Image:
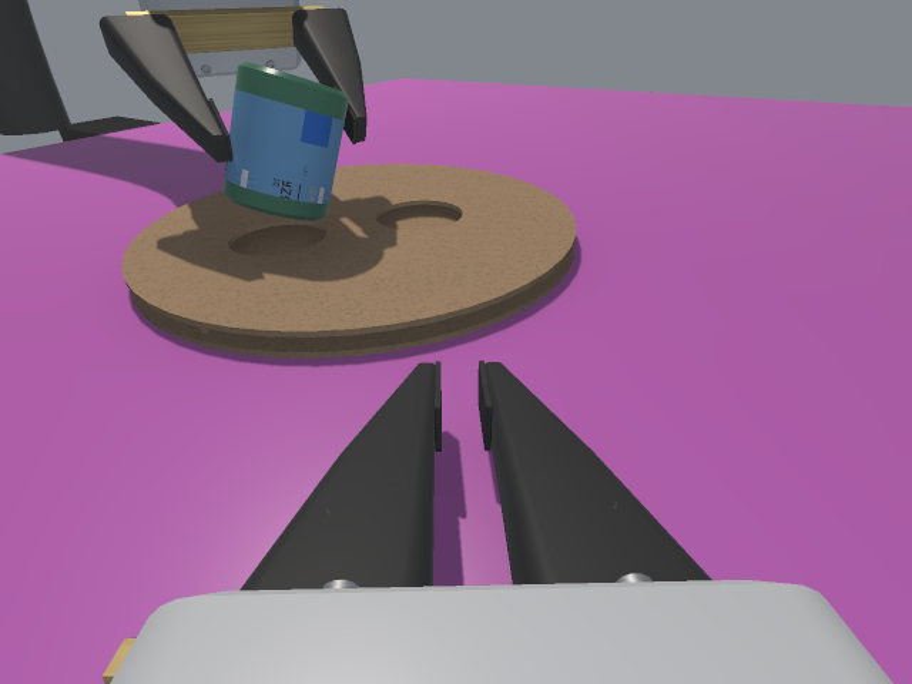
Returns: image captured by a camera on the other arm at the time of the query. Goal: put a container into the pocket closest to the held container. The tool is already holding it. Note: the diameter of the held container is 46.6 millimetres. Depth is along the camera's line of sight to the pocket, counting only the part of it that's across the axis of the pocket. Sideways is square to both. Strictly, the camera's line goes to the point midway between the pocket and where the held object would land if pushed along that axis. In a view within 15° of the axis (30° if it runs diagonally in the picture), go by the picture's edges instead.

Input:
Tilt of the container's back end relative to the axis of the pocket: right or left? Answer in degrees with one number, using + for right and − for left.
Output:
20.3
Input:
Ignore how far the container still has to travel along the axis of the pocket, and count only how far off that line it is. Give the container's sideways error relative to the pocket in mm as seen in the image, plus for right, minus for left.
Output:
+2 mm
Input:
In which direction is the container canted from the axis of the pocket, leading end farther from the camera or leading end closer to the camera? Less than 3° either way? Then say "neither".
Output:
closer
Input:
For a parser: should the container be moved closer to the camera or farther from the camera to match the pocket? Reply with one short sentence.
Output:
It should be moved farther from the camera.
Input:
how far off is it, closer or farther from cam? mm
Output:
closer, 11 mm
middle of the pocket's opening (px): (278, 236)
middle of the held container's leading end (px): (276, 207)
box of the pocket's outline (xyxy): [228, 220, 326, 256]
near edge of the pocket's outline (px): (281, 254)
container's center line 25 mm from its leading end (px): (284, 152)
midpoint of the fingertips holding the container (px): (295, 140)
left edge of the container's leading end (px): (227, 196)
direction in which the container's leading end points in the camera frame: [-0.26, 0.91, 0.33]
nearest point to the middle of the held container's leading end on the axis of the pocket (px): (270, 201)
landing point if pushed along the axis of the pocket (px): (284, 243)
